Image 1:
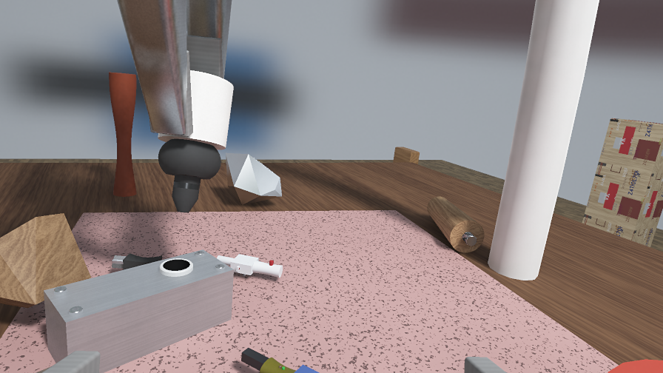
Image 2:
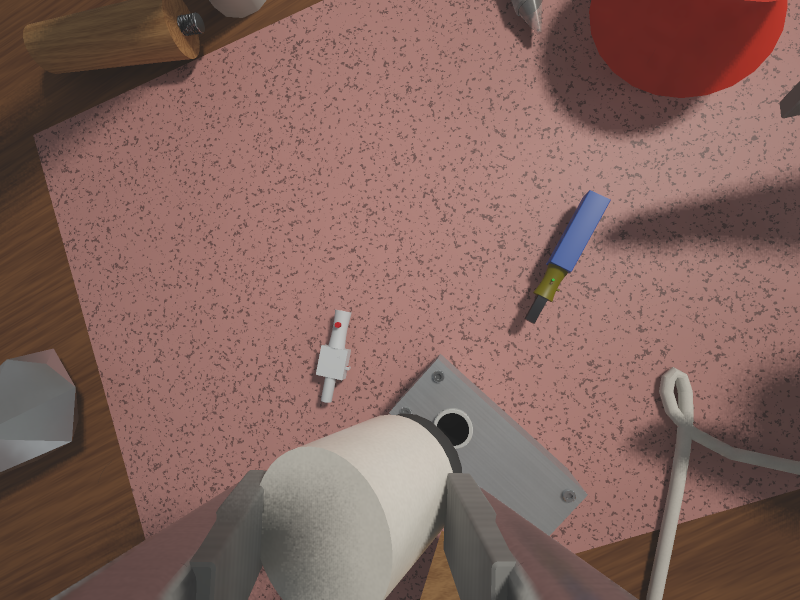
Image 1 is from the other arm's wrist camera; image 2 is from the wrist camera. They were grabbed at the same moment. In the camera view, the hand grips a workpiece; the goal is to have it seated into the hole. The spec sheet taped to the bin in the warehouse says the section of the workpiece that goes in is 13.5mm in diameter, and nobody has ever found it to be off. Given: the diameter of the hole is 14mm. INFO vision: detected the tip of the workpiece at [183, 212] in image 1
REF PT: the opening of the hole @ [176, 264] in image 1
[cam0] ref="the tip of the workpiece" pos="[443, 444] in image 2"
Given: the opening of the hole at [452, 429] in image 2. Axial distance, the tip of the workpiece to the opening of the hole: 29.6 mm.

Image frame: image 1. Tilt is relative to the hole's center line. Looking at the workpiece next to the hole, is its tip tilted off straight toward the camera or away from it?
Its tip is tilted off toward the camera.
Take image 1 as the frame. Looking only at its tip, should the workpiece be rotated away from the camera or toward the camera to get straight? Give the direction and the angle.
Away from the camera, 18.2°
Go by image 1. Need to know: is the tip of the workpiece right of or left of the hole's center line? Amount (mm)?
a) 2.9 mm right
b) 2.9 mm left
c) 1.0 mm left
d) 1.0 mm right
a
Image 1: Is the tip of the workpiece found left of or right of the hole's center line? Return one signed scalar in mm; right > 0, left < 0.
2.9
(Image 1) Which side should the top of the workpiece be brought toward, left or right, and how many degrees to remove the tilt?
Left, 6.6°
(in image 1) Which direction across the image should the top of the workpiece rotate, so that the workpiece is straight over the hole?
Left
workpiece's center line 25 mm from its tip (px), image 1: [189, 166]
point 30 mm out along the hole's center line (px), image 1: [177, 213]
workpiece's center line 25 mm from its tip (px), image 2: [414, 465]
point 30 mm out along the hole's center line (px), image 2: [452, 450]
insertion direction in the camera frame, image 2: [0.13, 0.06, 0.99]
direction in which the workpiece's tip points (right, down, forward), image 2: [0.45, 0.05, 0.89]
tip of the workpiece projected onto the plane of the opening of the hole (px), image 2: [445, 424]
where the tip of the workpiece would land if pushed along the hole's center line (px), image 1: [182, 262]
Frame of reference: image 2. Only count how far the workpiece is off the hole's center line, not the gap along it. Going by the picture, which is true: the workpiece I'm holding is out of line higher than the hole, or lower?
higher
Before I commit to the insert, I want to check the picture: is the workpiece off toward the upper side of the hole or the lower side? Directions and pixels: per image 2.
It's off toward the upper side in the picture.
